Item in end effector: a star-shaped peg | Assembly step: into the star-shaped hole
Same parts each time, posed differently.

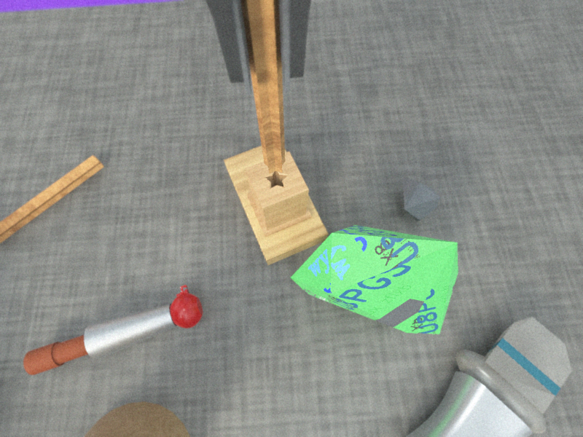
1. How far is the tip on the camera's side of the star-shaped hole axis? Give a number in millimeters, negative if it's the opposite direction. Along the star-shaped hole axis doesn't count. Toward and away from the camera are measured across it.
0.2
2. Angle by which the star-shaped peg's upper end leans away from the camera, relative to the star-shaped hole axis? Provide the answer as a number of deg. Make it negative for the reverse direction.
1
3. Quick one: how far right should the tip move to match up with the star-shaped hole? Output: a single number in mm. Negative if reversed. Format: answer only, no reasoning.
0.1
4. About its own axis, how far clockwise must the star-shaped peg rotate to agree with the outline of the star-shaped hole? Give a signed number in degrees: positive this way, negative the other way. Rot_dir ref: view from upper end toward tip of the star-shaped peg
0

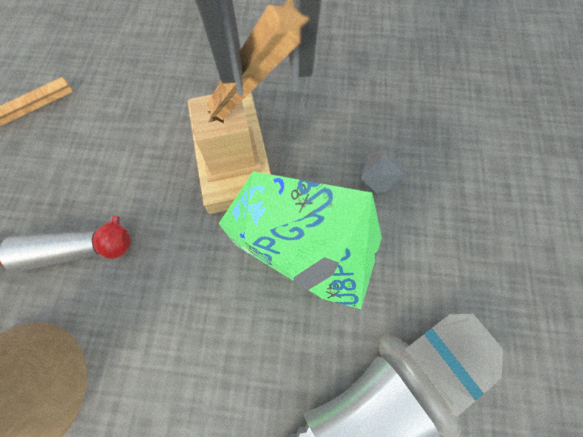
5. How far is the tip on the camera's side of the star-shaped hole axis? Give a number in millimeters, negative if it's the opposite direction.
0.0
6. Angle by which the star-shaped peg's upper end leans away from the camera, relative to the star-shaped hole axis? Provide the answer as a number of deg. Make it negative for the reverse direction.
-31
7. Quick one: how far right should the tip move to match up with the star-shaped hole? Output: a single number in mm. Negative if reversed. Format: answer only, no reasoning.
0.0
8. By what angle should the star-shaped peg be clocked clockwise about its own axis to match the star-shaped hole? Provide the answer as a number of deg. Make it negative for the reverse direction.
3

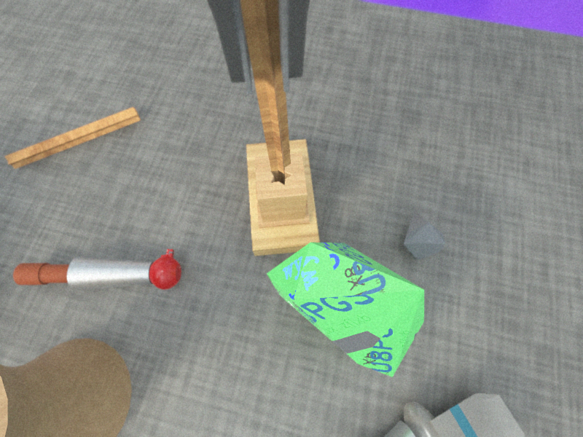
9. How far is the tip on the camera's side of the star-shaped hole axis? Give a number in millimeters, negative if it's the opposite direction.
1.7
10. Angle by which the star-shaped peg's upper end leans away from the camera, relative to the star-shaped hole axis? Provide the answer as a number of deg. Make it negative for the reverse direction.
0
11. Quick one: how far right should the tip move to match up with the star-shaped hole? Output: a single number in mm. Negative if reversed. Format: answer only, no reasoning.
-0.1
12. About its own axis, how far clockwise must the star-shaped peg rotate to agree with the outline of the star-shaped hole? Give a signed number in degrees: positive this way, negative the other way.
0

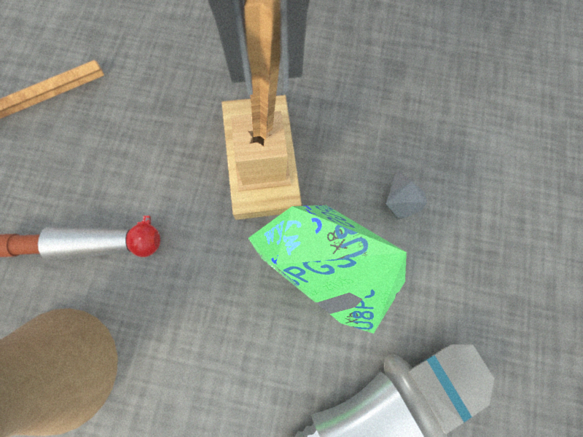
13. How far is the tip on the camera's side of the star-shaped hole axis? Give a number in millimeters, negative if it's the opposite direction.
-1.3
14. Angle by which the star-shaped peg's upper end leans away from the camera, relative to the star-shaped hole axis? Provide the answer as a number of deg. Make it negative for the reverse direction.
-10
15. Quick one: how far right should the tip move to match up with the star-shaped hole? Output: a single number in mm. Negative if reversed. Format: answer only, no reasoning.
-1.3
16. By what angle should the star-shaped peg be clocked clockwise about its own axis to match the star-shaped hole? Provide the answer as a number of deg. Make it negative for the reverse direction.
-2

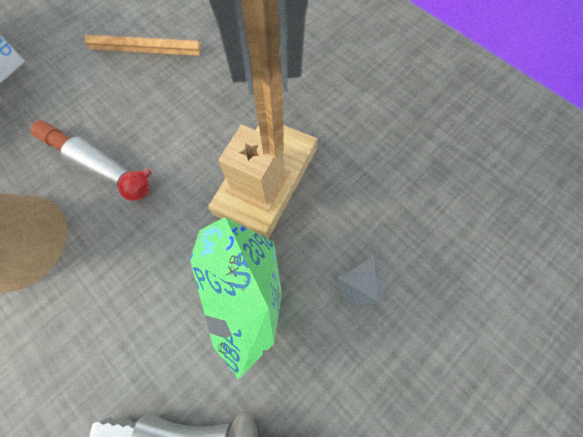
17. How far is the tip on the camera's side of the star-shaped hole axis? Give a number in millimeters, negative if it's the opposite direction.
6.4
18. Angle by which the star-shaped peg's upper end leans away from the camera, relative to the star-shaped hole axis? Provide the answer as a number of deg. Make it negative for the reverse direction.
-7
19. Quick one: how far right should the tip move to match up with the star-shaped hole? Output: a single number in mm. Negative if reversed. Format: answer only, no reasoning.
-8.2
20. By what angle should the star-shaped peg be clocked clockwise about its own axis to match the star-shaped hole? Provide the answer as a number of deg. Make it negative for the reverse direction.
22

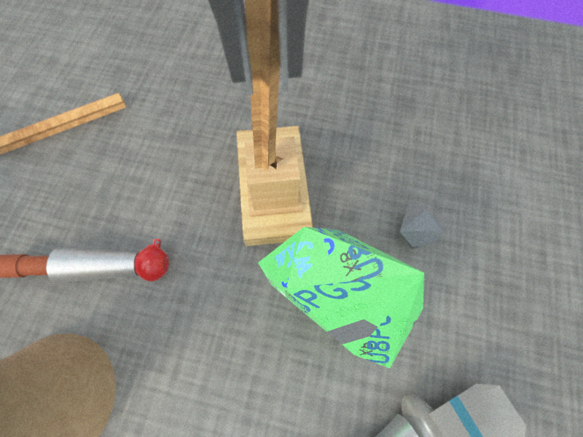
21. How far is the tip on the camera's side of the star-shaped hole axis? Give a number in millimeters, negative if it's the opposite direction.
3.2
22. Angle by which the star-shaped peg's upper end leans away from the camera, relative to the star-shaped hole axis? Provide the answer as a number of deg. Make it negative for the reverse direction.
-1
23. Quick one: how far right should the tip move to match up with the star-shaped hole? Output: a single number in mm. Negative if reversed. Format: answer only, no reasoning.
3.0
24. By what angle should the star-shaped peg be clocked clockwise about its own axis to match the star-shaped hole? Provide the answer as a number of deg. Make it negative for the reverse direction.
-1

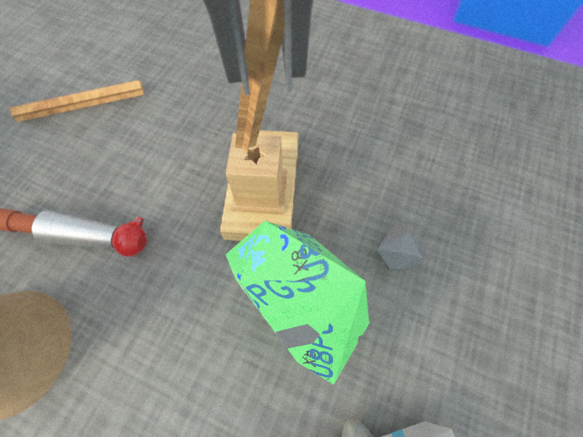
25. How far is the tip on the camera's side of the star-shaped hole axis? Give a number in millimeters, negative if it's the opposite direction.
-0.9
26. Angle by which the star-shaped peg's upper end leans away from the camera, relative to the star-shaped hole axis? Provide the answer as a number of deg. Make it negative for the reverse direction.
-16
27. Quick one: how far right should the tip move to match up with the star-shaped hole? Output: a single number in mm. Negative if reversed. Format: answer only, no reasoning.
2.6
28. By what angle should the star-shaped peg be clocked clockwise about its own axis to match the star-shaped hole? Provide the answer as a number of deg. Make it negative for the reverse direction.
-1

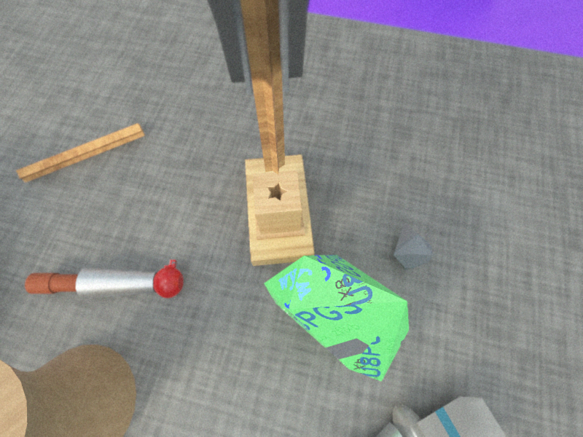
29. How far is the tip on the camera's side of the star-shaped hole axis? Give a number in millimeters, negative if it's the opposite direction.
0.0
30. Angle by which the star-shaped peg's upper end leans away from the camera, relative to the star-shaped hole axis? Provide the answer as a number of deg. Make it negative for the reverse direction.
0
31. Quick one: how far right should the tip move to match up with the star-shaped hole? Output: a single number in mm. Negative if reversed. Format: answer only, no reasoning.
0.0
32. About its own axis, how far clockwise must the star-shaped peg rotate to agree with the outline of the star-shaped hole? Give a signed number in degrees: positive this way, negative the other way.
0
